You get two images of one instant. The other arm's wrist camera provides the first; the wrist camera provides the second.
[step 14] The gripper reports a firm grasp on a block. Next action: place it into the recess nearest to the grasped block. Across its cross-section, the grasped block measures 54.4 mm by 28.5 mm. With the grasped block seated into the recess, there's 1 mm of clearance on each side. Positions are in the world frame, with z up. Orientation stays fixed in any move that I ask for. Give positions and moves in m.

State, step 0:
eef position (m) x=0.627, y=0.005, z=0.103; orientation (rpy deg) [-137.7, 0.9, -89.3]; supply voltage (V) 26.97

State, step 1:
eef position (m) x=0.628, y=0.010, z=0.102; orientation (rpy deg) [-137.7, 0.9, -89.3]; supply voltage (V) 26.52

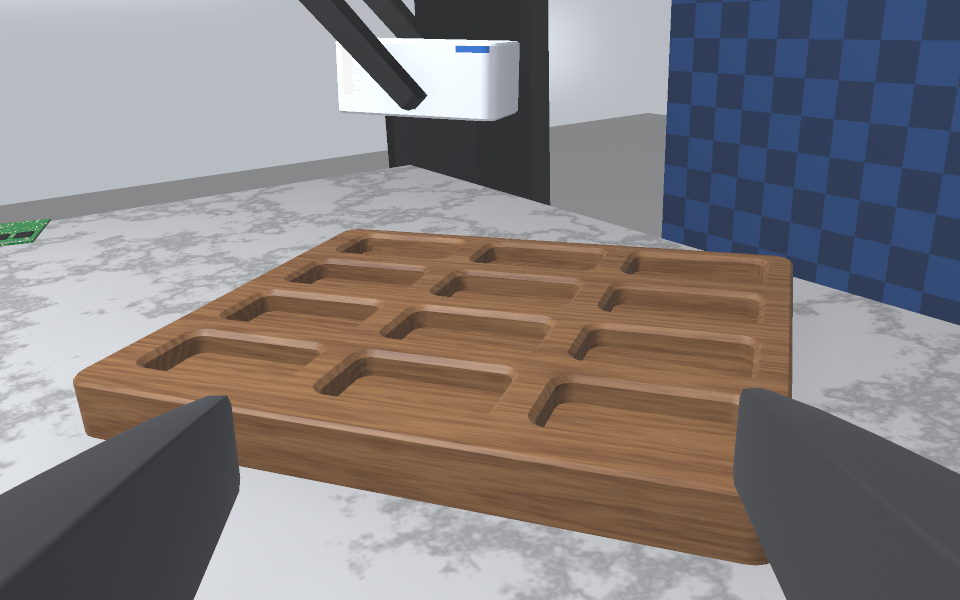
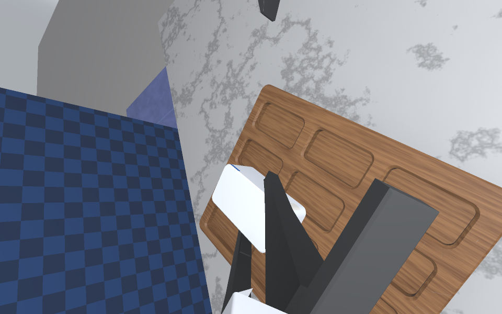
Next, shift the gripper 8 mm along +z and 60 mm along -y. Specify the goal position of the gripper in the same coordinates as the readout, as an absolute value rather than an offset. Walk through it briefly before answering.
Now at x=0.628, y=0.010, z=0.102
Move by x=0.000, y=-0.060, z=0.008
x: 0.628 + 0.000 = 0.628
y: 0.010 - 0.060 = -0.050
z: 0.102 + 0.008 = 0.110
Answer: x=0.628, y=-0.050, z=0.110
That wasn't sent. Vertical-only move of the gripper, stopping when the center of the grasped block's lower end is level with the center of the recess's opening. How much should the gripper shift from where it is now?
x=0.000, y=0.000, z=-0.077
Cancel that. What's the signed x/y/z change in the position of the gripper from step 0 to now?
x=0.001, y=0.005, z=-0.001
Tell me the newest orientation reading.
[-137.7, 0.9, -89.3]
